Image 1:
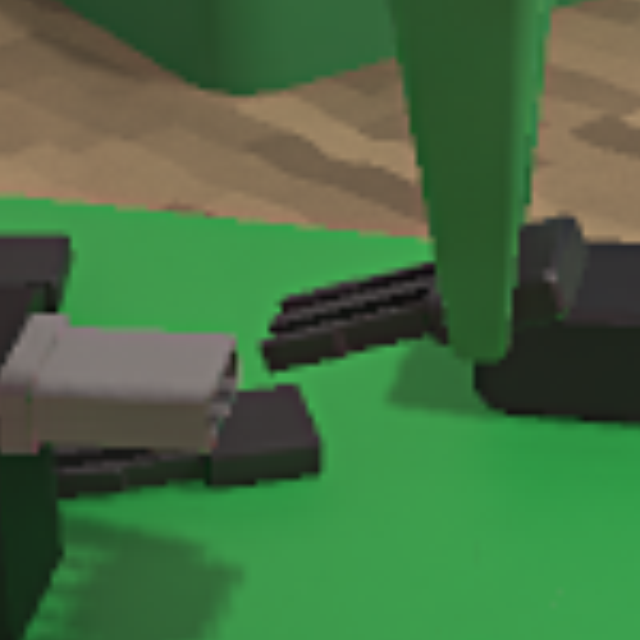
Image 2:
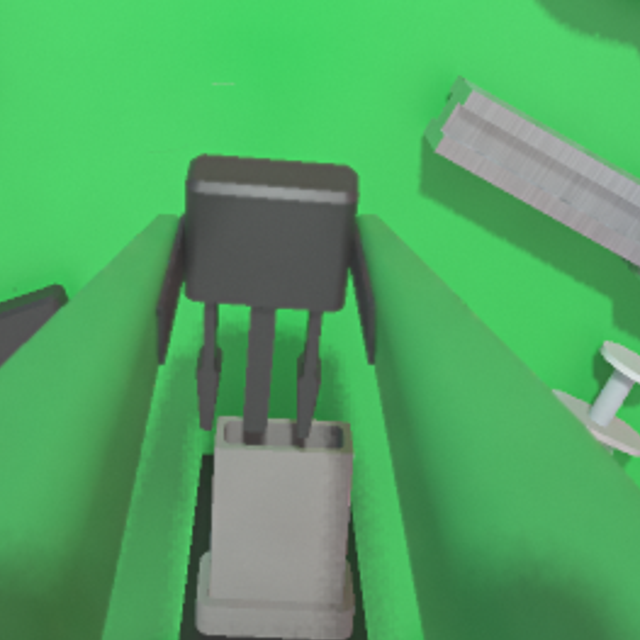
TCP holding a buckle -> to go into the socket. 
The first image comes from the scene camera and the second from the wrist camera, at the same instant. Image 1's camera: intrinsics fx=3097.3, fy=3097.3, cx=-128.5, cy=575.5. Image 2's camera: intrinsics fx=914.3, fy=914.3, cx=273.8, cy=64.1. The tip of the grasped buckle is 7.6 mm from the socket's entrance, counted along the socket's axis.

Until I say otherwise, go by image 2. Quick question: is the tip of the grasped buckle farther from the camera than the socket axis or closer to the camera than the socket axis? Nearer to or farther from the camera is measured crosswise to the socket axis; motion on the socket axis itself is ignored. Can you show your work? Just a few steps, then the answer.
Image 2: tip at [255, 420], socket at [284, 434]
Image 1: tip at [275, 335], socket at [223, 393]
Let g be the gap along the axis, d the offset away from image 2's camera, and s the offset to the right in image 2
s ≈ -4.8 mm
In image 2 it looks 1.8 mm out along the axis: 0.84 g + 0.55 d + 0.01 s = 1.8
In image 1 it looks -9.5 mm across the axis (down is positive): 0.88 d + 0.47 s = -9.5
Solving: g = 7.6 mm, d = -8.2 mm
So: Closer
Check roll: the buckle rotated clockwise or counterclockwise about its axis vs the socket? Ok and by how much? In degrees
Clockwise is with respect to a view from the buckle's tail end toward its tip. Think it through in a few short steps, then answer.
Across its tip, its midline runs from [201, 415] to [308, 424]
Matched to the socket, that would run from [201, 417] to [308, 423]
So it's rolled about 2° clockwise
So: 2° clockwise
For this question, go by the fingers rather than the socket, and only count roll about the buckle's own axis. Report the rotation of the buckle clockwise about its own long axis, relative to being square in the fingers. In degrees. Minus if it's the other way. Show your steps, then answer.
Across its tip, its midline runs from [201, 415] to [308, 424]
Square in the fingers, that would run from [201, 417] to [308, 422]
So it's rolled about 3° clockwise
So: 3
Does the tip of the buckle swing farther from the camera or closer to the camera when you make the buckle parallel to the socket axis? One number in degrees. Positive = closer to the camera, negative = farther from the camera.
18
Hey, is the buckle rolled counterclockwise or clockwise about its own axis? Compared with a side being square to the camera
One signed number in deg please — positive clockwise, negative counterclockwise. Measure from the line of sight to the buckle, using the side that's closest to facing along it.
0
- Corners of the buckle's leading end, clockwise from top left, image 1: [281, 297], [292, 326], [268, 374], [257, 345]
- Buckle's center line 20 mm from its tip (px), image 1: [394, 306]
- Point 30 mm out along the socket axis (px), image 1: [412, 404]
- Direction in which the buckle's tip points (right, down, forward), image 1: [-0.86, 0.19, 0.47]
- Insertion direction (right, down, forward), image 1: [-0.95, -0.07, 0.31]
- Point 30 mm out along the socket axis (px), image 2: [293, 268]
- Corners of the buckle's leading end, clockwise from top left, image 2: [203, 402], [309, 410], [308, 438], [199, 429]
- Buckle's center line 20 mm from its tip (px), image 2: [262, 328]
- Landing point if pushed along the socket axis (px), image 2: [253, 462]
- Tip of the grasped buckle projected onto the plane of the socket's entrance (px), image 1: [227, 333]
